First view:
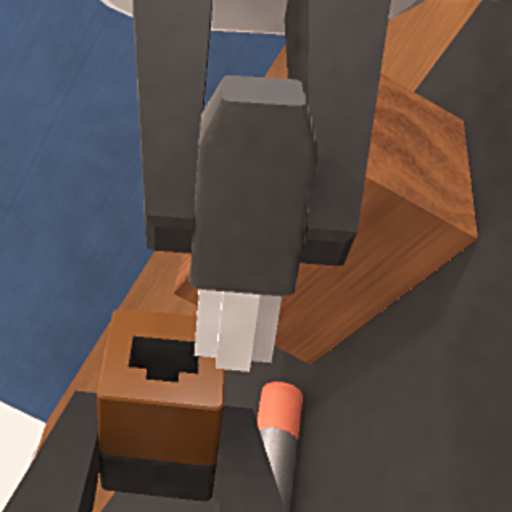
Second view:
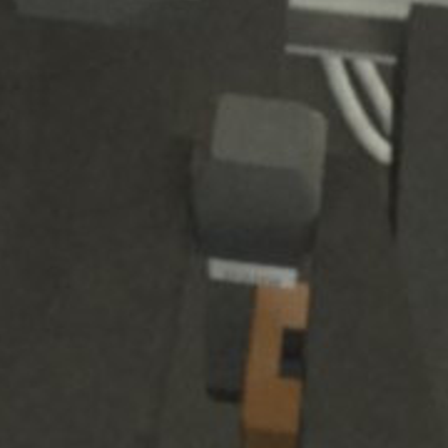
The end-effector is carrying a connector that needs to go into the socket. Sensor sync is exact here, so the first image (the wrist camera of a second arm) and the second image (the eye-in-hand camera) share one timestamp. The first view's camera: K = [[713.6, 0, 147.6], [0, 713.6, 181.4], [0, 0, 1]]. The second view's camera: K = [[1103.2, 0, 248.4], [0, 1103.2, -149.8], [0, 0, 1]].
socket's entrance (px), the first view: (164, 354)
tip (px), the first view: (232, 344)
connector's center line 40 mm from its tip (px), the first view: (259, 113)
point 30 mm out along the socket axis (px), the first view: (171, 221)
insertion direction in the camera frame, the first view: [-0.02, 0.81, 0.58]
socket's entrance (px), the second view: (322, 357)
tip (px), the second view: (255, 259)
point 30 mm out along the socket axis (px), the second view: (337, 278)
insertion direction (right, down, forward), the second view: [-0.01, 0.67, 0.75]
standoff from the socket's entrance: 1.28 cm
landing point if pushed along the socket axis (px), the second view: (253, 293)
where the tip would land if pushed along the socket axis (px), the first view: (225, 396)
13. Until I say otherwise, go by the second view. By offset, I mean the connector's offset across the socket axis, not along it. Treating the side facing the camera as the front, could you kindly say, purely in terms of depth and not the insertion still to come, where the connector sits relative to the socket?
Behind it
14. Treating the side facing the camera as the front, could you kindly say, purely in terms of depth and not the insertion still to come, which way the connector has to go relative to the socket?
Toward the front
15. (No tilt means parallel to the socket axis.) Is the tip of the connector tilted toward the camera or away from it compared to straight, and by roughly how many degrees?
Away from the camera, 3.6°
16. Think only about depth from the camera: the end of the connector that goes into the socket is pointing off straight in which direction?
Away from the camera
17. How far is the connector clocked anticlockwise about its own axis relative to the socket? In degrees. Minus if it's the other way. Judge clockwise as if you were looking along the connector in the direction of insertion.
0.0
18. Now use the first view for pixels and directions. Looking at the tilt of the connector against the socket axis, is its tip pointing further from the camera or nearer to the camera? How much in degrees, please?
nearer, 3.6 degrees
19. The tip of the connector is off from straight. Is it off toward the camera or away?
toward
